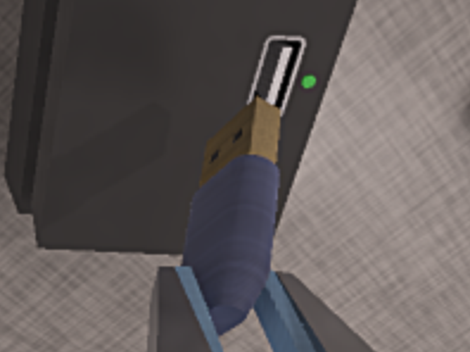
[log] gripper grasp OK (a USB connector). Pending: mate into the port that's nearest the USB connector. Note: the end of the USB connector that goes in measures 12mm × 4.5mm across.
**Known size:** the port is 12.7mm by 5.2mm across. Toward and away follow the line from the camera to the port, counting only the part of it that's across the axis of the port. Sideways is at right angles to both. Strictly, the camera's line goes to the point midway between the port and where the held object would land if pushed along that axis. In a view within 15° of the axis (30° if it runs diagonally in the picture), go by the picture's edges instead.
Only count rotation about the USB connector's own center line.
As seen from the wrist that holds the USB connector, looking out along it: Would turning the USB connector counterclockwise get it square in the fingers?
yes

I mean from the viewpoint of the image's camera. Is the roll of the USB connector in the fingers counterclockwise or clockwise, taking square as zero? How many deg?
clockwise, 18°
